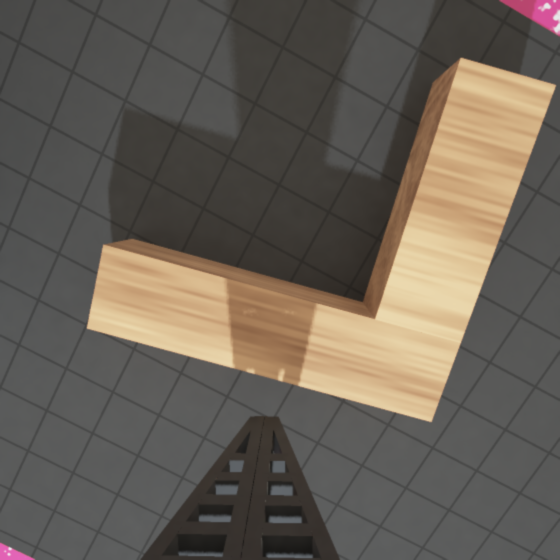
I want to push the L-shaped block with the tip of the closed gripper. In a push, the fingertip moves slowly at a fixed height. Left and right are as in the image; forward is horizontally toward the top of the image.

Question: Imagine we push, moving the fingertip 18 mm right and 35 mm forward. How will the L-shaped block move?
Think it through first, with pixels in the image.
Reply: The push goes from (264, 424) to (317, 325).
In the image, it goes mostly up.
The center of mass is at (340, 279).
The push's line passes through the center of mass.
Pushing up, through the center of mass, slides it with almost no turn.
Answer: It slides along with almost no turn.
